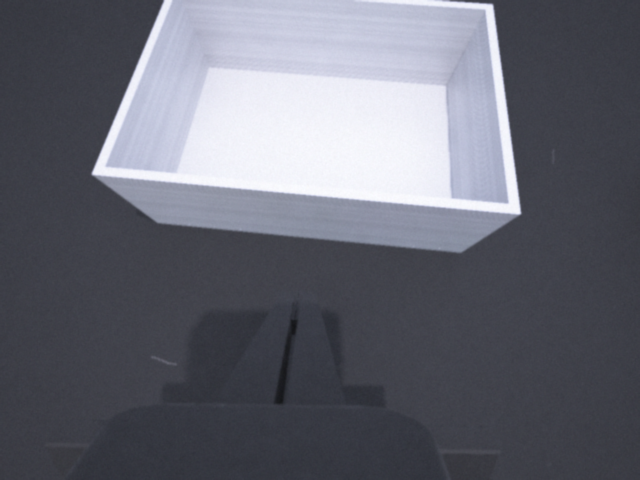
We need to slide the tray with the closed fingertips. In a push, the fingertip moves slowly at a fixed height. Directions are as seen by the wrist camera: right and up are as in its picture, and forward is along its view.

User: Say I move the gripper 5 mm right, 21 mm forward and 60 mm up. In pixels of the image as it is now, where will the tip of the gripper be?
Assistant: (312, 175)

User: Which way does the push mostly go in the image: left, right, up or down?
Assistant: up

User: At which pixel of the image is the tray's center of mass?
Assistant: (317, 128)

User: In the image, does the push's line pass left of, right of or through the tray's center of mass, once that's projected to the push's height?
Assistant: Through it

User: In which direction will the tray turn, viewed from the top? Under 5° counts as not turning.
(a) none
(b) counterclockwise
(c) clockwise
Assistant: a

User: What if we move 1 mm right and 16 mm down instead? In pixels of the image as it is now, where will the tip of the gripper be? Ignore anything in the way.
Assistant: (301, 332)

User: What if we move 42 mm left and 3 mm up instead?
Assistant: (206, 290)
